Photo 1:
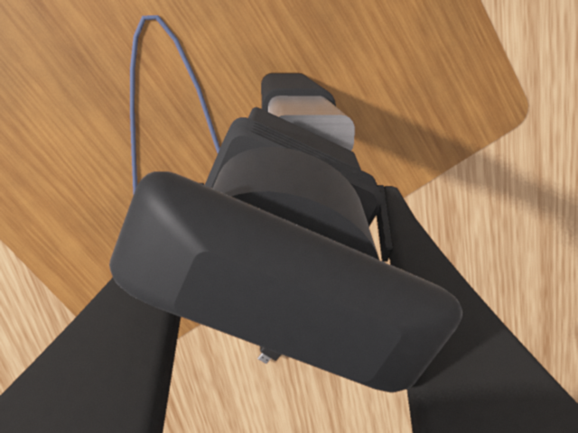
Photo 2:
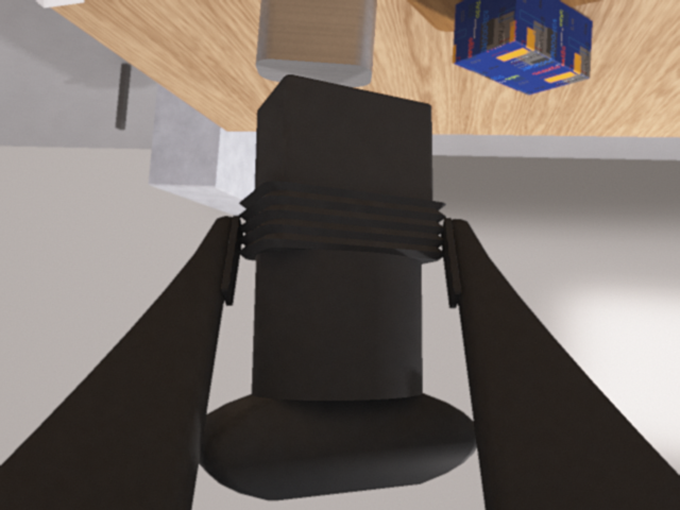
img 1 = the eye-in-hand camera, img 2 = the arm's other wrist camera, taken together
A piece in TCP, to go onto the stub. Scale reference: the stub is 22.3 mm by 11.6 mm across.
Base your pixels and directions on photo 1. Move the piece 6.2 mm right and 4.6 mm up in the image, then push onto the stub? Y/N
No. Tilt the piece's rear end 4 deg right and 5 deg up in the image, pivoting on its leading end. Twist it 25 deg counterclockwise, as seen from its rear end. Then make that move, and push it straight on.

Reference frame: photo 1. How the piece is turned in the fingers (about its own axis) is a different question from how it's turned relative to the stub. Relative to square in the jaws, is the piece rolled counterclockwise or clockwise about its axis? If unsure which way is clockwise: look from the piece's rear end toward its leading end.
clockwise
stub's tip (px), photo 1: [312, 136]
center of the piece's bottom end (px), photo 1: [291, 160]
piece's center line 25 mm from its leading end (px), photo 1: [290, 197]
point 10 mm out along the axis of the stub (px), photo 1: [316, 144]
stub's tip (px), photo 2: [314, 73]
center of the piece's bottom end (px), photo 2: [343, 107]
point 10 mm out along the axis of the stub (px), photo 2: [310, 124]
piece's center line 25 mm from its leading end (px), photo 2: [341, 240]
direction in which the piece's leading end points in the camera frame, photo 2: [0.01, -0.99, 0.14]
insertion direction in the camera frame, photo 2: [0.07, -1.00, 0.06]
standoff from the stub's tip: 7.8 mm
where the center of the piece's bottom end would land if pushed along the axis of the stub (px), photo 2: [346, 66]
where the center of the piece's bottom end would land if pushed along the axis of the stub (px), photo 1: [289, 153]

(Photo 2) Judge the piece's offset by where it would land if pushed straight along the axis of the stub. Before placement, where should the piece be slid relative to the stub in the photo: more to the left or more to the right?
It should be slid more to the left.

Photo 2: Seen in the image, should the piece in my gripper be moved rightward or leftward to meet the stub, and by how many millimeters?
Leftward, 6.0 mm

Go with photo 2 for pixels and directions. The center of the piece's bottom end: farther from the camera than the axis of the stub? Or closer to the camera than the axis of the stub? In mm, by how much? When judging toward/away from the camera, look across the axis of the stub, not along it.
4.9 mm closer
